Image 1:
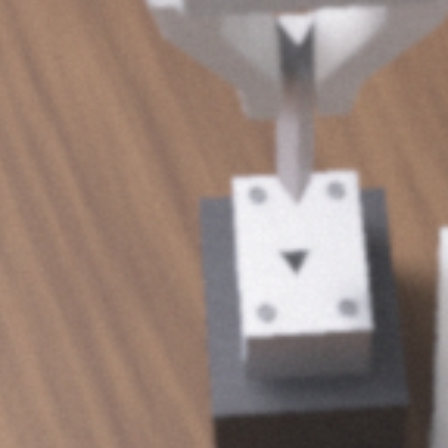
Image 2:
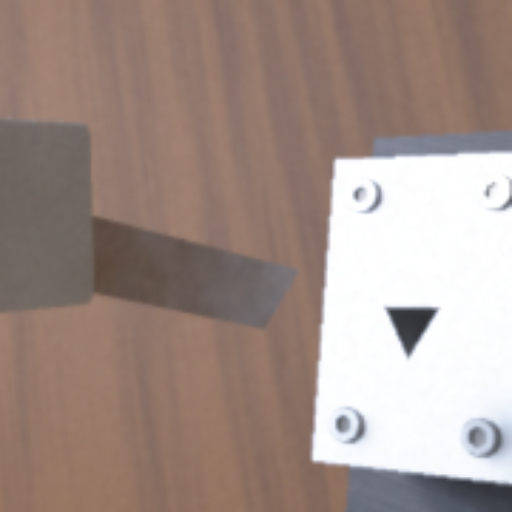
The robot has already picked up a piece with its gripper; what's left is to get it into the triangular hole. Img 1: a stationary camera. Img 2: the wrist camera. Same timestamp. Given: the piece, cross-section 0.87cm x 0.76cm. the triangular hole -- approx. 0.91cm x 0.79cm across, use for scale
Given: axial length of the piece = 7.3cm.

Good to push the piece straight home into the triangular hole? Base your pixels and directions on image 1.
Yes. It's lined up and straight, so push it straight in.
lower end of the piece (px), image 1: (295, 189)
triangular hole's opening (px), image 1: (295, 258)
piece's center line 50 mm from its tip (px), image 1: (296, 80)
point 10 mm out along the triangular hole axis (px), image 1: (295, 239)
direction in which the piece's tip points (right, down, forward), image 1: [0.05, 0.55, 0.83]
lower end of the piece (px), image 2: (267, 289)
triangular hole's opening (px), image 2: (410, 324)
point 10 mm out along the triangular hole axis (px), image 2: (373, 315)
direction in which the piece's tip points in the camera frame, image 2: [0.72, 0.18, 0.67]
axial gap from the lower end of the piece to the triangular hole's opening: 35 mm
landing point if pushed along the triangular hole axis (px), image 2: (410, 324)
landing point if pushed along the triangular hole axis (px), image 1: (295, 258)
